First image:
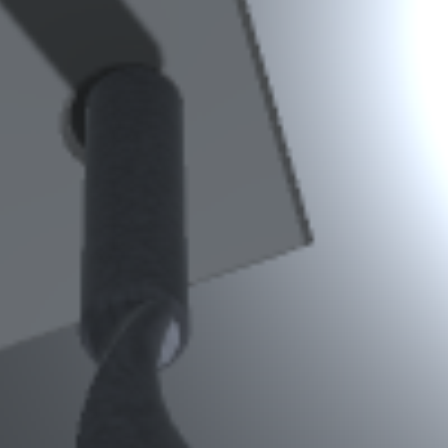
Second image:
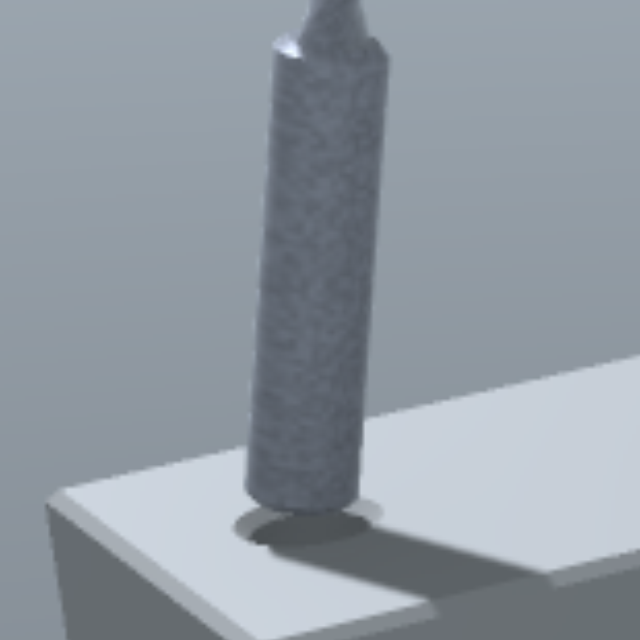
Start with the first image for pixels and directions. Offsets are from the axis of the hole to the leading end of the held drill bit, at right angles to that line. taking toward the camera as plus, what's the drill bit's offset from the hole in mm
+2 mm

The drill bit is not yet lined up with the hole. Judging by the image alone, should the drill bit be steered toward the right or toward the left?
Toward the left

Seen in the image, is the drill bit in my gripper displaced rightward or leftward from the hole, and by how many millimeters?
Rightward, 1 mm

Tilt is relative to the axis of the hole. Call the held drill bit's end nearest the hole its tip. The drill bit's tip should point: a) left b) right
a

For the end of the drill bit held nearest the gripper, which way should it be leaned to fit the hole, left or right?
right
